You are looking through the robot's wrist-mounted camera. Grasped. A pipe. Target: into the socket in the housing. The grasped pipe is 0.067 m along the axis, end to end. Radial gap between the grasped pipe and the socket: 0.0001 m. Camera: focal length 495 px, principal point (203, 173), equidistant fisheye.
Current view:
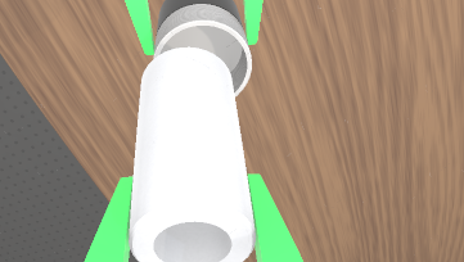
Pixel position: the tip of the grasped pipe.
(186, 86)

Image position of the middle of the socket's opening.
(202, 66)

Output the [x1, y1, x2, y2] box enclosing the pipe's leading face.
[141, 47, 232, 121]

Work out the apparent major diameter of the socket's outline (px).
89 px

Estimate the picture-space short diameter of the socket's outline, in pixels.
79 px

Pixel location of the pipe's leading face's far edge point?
(188, 121)

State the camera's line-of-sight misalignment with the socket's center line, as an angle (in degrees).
26 degrees

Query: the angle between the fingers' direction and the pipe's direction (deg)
7 degrees

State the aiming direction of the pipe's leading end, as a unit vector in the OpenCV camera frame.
[-0.04, -0.71, 0.71]

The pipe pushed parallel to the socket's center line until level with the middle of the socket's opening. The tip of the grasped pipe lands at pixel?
(186, 76)

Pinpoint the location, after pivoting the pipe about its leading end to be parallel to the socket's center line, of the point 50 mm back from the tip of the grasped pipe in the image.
(188, 178)

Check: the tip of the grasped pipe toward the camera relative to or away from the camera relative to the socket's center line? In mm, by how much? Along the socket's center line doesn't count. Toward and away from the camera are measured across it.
away, 4 mm

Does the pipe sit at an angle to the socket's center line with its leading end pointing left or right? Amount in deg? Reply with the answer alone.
0 degrees

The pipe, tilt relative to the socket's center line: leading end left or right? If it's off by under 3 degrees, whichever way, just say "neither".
neither

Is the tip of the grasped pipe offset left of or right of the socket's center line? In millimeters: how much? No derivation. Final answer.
left, 6 mm

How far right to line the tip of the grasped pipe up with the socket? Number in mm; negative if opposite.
6

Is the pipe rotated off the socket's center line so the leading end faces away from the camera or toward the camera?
toward

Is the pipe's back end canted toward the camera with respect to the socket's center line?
no

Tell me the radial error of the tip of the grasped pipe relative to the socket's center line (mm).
7 mm
